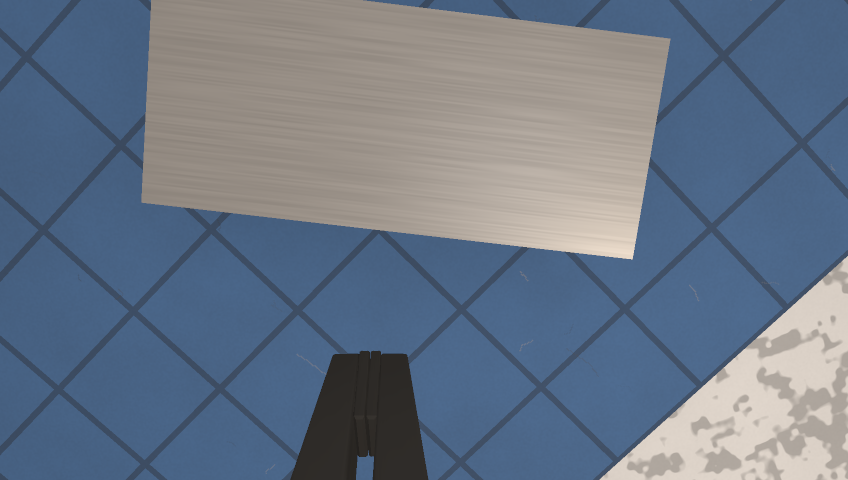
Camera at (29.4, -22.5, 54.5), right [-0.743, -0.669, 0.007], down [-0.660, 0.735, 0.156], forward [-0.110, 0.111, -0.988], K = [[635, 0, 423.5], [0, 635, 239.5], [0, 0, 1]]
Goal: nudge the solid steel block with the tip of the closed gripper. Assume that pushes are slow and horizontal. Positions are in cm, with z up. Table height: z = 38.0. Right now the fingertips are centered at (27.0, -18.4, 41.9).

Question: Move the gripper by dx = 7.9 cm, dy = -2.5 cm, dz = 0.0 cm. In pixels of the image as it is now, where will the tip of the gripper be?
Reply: (144, 11)

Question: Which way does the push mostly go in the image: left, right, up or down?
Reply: up

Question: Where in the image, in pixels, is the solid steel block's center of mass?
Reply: (404, 124)

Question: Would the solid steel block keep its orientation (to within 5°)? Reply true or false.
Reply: false

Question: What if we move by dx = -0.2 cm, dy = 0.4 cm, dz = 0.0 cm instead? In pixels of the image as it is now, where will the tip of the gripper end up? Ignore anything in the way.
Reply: (366, 388)

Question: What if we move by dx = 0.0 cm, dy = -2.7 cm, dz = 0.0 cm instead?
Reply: (460, 274)

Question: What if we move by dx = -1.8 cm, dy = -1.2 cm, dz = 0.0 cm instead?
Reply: (476, 382)
